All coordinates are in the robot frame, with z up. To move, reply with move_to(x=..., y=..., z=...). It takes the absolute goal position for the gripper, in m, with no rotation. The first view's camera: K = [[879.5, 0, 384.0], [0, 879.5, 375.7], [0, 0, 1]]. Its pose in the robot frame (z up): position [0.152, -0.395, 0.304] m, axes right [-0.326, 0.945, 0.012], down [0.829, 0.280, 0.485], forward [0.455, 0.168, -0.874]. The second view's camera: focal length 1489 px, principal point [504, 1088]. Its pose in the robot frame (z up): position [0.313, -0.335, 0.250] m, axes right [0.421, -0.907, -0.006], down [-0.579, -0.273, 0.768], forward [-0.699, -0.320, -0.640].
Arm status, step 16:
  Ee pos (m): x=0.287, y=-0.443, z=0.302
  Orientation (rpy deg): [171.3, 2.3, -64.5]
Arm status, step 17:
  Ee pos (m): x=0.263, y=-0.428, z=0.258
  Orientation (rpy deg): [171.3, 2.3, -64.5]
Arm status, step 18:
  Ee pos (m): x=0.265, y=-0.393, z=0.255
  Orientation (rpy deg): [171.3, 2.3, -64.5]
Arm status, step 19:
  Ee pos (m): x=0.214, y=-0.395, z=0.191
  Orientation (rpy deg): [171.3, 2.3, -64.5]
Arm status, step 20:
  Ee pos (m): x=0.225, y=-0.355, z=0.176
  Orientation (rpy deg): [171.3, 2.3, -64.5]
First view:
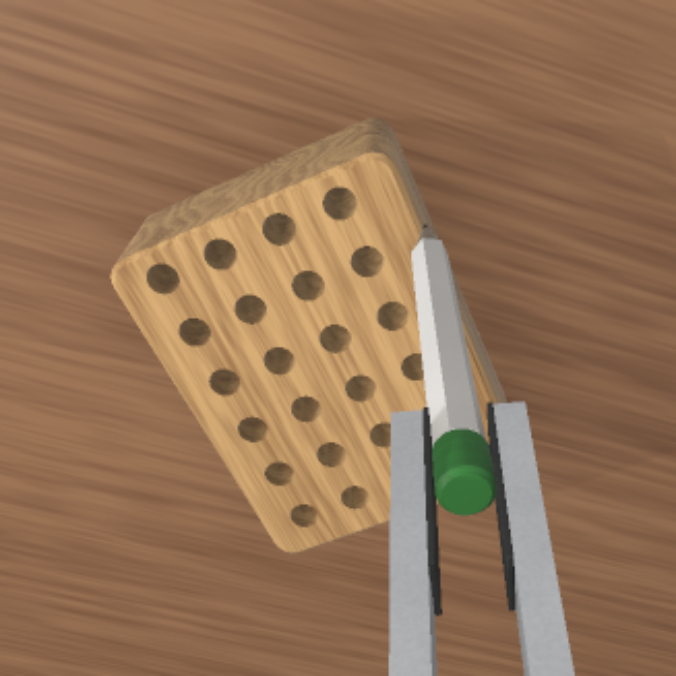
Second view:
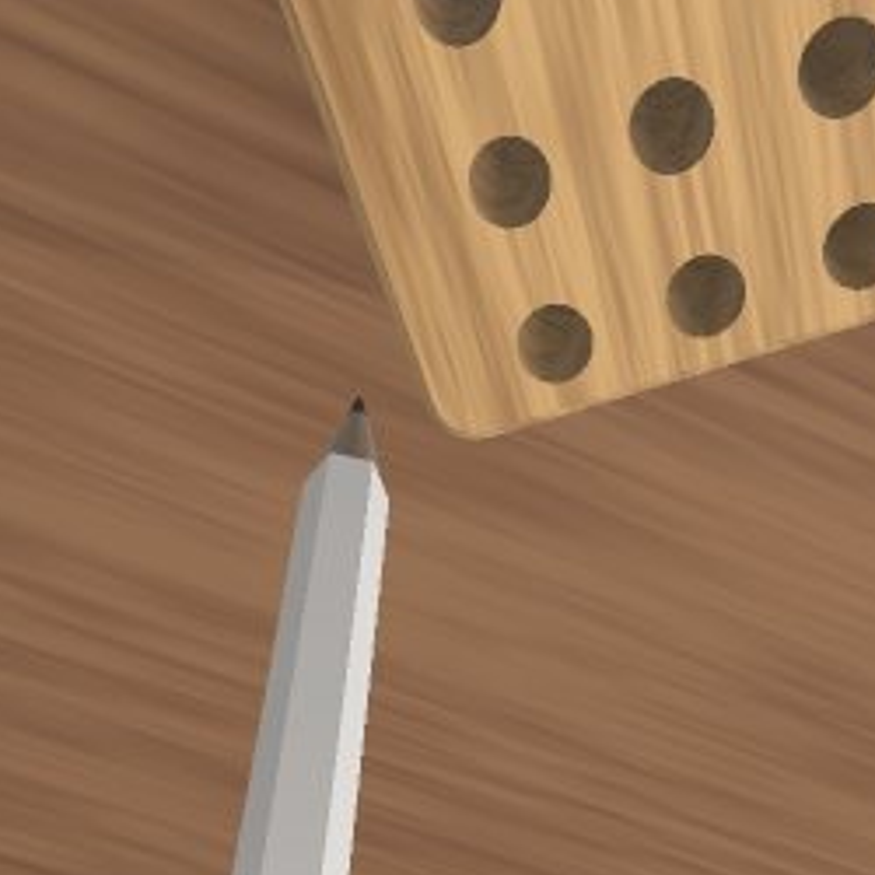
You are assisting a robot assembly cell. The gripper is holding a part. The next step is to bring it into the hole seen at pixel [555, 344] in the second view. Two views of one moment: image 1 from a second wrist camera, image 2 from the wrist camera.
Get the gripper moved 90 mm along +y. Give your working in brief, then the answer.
Now at x=0.225, y=-0.355, z=0.176
Move by x=0.000, y=0.090, z=0.000
x: 0.225 + 0.000 = 0.225
y: -0.355 + 0.090 = -0.265
z: 0.176 + 0.000 = 0.176
Answer: move_to(x=0.225, y=-0.265, z=0.176)
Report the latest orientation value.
[171.3, 2.3, -64.5]
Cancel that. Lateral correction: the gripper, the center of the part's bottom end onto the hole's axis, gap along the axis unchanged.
move_to(x=0.233, y=-0.378, z=0.176)
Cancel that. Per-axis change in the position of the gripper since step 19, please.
x=0.011, y=0.040, z=-0.015
